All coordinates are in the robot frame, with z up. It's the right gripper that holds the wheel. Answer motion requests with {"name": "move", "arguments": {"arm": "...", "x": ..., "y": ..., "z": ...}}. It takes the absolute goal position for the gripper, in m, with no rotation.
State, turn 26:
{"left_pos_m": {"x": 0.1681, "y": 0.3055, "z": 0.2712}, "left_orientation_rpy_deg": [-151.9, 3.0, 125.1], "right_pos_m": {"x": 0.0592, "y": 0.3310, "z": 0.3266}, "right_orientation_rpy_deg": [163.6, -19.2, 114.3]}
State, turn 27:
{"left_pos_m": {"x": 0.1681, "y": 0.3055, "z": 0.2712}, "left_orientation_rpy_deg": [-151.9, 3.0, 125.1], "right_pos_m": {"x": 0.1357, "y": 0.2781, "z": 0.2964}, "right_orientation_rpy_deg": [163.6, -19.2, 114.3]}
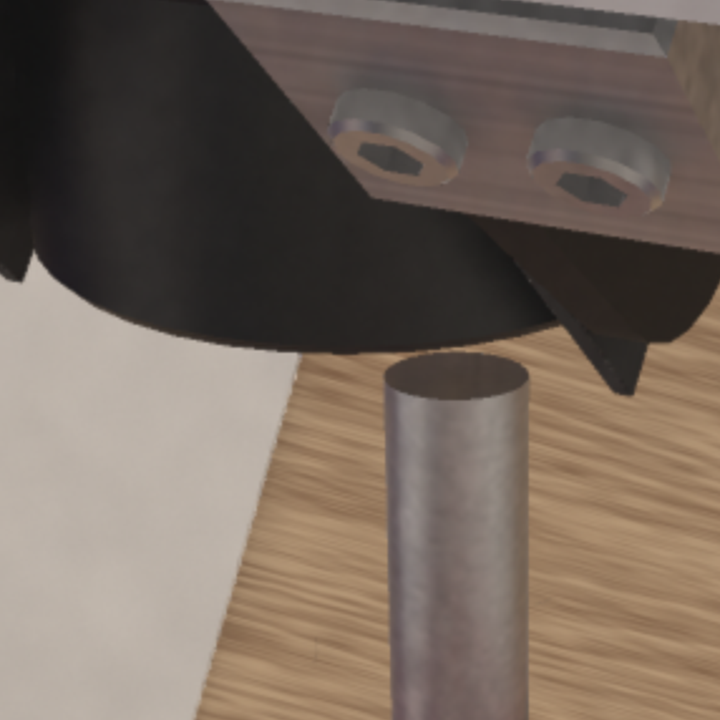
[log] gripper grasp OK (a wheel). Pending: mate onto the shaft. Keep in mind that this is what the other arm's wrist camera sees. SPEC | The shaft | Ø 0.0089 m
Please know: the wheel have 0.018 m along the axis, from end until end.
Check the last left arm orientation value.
[-151.9, 3.0, 125.1]
